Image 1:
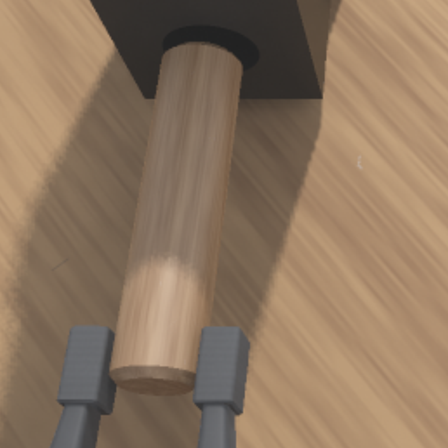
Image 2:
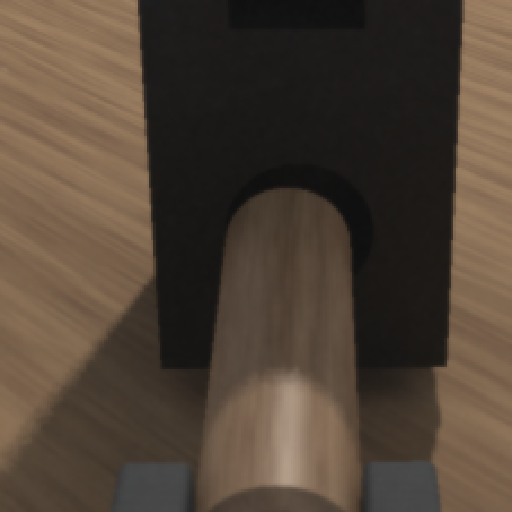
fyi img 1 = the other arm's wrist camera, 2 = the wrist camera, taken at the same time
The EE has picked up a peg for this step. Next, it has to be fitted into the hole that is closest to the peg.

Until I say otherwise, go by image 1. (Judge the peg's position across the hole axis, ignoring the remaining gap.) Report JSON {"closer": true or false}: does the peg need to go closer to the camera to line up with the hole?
{"closer": true}

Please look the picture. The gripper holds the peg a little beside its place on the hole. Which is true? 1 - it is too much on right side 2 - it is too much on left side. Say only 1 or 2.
2
